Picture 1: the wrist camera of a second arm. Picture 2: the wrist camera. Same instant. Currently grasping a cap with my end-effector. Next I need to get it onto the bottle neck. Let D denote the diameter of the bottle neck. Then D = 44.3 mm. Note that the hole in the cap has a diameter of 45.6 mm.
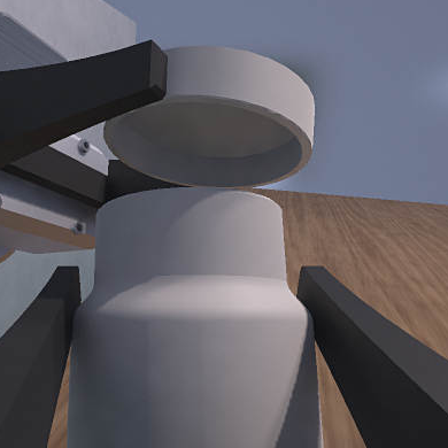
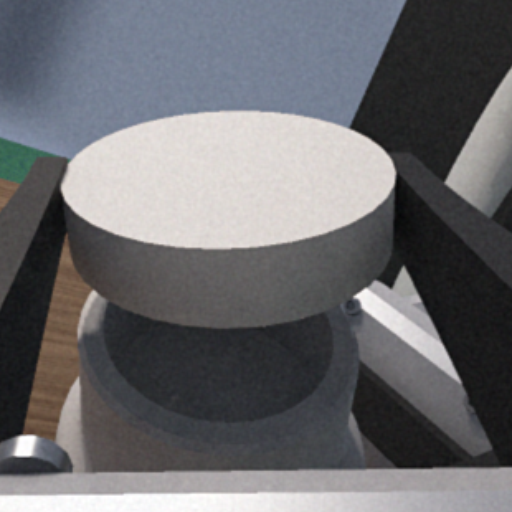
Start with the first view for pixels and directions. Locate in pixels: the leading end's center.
(203, 153)
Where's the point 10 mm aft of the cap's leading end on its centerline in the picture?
(208, 116)
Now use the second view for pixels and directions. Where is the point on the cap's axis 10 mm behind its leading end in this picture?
(223, 168)
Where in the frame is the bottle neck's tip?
(216, 321)
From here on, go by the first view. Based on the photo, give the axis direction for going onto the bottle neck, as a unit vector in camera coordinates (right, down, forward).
[0.00, 0.98, -0.22]
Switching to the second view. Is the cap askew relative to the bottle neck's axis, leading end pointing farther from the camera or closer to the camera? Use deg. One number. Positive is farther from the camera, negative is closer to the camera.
-6
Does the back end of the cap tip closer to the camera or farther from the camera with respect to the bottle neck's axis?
farther
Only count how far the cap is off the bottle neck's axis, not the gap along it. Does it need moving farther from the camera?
No.
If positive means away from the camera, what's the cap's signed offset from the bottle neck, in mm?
+5.5 mm
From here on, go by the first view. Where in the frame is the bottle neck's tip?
(187, 214)
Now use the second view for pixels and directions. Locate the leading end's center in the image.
(226, 226)
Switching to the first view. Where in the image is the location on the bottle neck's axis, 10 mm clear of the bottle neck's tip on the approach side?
(186, 175)
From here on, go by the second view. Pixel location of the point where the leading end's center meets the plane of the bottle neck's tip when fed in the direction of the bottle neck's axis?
(221, 297)
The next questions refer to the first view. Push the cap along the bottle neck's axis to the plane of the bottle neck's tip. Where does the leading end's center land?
(205, 210)
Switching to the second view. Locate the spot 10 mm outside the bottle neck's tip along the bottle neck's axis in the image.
(220, 270)
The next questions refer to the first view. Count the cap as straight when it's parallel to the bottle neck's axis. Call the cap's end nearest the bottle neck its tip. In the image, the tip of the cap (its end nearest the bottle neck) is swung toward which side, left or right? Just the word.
left
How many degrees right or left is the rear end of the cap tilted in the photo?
8° right.
